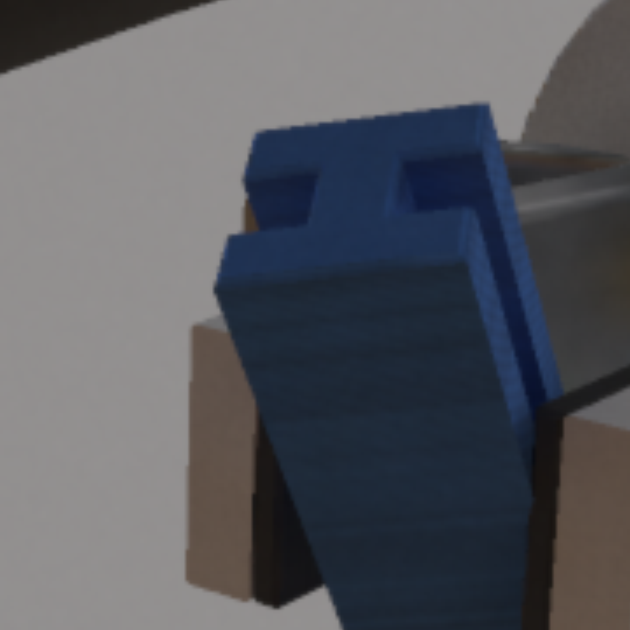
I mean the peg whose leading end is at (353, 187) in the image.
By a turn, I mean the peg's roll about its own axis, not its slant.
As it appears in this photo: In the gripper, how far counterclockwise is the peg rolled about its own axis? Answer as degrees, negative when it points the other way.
25.2

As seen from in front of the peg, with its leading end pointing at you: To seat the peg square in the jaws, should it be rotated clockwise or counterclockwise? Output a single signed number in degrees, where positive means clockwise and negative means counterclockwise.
25.2

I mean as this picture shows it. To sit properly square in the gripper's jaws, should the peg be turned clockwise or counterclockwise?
clockwise
